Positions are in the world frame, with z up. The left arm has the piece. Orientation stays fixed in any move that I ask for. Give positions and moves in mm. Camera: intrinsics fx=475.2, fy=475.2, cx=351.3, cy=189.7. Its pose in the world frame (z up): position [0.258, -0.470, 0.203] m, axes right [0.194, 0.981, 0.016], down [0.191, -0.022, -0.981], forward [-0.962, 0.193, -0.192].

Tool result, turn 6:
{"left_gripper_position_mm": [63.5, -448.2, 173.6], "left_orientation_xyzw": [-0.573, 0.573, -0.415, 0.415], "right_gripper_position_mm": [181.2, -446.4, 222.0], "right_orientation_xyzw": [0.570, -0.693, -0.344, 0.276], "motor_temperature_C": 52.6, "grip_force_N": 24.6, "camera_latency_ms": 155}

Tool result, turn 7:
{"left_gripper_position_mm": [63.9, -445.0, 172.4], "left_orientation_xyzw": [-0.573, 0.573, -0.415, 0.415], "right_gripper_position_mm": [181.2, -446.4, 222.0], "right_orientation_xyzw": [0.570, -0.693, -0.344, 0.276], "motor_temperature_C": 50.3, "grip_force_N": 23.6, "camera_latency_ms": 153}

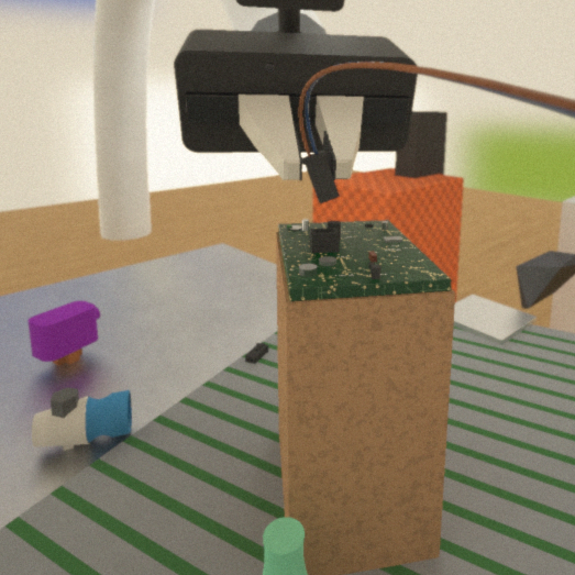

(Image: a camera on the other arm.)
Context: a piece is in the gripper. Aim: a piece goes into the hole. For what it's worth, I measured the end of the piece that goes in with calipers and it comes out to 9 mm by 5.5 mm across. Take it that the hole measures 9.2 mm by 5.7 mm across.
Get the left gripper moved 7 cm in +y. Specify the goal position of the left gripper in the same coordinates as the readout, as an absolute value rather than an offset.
[63.9, -375.0, 172.4]
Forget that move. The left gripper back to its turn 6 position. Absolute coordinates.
[63.5, -448.2, 173.6]
